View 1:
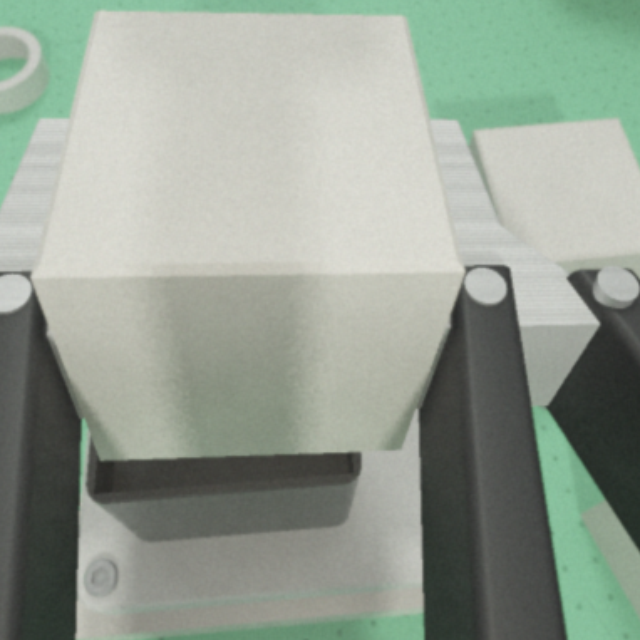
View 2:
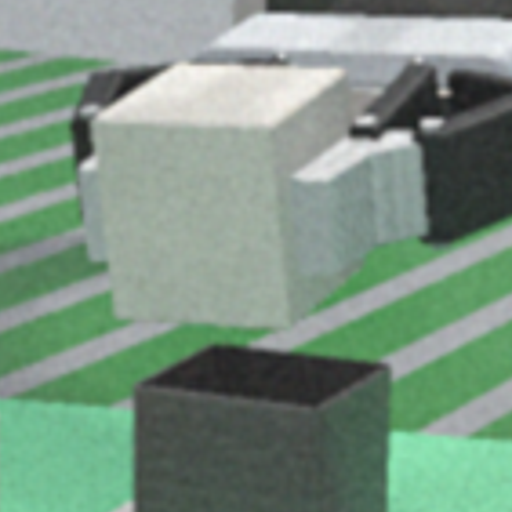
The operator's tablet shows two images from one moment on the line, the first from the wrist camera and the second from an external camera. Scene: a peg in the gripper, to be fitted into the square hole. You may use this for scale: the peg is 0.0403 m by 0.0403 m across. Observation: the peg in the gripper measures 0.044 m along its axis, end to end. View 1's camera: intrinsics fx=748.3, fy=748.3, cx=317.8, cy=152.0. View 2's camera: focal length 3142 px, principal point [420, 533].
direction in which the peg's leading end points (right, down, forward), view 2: [0.08, 0.91, 0.41]

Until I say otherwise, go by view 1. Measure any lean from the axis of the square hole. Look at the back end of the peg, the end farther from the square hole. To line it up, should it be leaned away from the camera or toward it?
Toward it

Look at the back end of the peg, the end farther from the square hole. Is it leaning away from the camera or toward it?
Away

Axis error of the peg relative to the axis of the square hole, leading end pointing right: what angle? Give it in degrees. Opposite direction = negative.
-5

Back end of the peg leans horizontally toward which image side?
Right
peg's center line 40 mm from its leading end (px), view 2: [223, 112]
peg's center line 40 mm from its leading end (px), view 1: [253, 145]

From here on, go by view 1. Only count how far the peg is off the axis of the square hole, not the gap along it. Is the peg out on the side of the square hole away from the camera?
No

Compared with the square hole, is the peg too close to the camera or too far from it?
Too close
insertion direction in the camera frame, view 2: [-0.03, 0.95, 0.30]
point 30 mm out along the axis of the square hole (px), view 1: [205, 282]
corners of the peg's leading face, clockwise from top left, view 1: [138, 226], [365, 224], [393, 446], [108, 456]
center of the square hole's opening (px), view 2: [264, 374]
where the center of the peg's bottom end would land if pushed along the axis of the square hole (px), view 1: [259, 362]

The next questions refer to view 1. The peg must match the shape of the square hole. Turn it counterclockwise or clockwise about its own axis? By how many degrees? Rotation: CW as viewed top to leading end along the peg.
counterclockwise, 1 degree

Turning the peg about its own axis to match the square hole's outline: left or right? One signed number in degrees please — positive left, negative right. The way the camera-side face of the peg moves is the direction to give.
-1
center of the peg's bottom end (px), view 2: [242, 293]
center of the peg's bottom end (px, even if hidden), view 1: [253, 325]
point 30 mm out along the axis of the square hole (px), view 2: [266, 236]
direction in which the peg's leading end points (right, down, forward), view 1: [-0.06, 0.69, 0.72]
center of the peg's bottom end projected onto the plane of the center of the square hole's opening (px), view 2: [241, 369]
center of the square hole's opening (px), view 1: [224, 357]
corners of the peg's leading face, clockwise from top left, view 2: [121, 319], [200, 258], [360, 268], [288, 331]

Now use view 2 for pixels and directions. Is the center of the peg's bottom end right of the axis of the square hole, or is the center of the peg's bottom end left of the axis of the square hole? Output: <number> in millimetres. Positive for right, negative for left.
-4.9

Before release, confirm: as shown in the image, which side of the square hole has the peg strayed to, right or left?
Left
